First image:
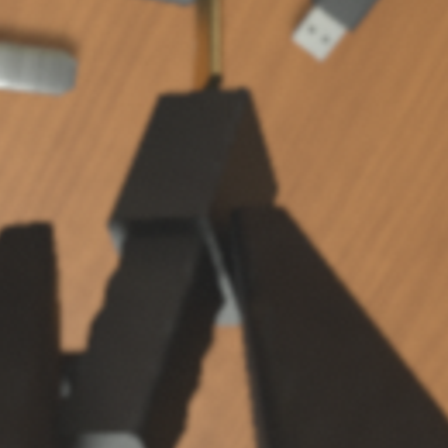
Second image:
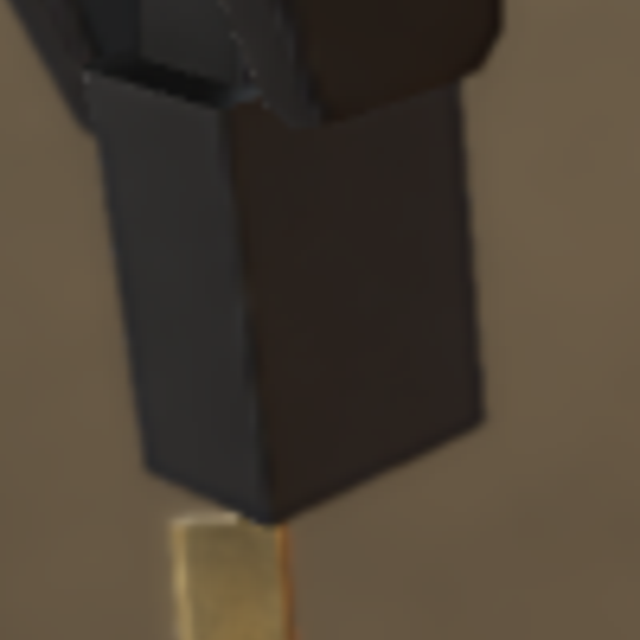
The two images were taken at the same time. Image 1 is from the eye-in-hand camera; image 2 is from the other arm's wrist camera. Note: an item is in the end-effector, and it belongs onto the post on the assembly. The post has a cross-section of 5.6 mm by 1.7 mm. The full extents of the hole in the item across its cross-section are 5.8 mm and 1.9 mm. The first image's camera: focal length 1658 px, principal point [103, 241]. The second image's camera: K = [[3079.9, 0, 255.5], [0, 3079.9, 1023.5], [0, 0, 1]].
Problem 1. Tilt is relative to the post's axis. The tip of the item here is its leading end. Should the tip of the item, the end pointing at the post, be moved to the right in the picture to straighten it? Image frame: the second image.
No
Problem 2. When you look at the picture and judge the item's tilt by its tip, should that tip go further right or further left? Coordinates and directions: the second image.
The tip should go further left.
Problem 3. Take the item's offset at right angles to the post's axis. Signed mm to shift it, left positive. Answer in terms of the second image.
4.3 mm
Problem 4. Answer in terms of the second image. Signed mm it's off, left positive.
-4.3 mm
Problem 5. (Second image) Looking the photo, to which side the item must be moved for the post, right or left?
Left
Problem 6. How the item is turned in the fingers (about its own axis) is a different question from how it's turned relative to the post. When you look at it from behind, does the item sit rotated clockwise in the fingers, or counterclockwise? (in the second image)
counterclockwise
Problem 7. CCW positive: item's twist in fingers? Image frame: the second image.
+13°
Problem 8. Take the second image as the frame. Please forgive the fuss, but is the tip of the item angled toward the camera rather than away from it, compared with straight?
No
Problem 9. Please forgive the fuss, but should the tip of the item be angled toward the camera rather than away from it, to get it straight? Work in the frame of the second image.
Yes
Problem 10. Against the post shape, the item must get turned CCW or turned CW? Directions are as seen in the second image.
CW
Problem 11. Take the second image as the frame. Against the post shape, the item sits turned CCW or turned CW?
CCW
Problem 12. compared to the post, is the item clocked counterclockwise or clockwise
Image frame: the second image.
counterclockwise
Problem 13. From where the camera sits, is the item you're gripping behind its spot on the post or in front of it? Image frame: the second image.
Behind
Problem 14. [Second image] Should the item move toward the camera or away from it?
toward
